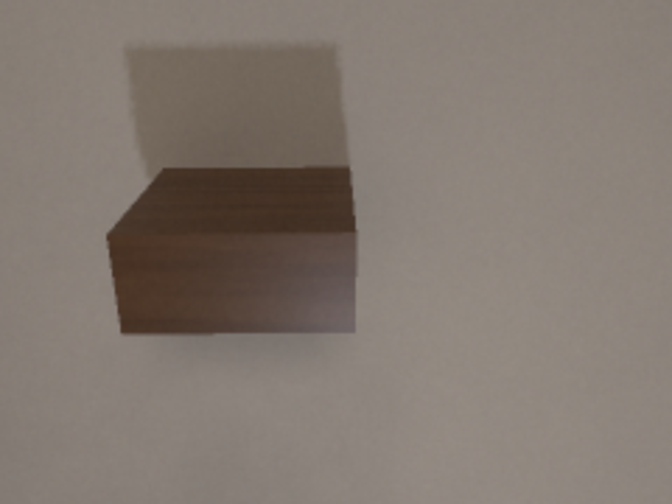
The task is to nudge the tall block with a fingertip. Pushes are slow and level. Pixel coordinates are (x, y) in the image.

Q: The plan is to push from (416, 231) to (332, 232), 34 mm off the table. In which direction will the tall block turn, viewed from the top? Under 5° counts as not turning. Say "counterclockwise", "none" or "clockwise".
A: none
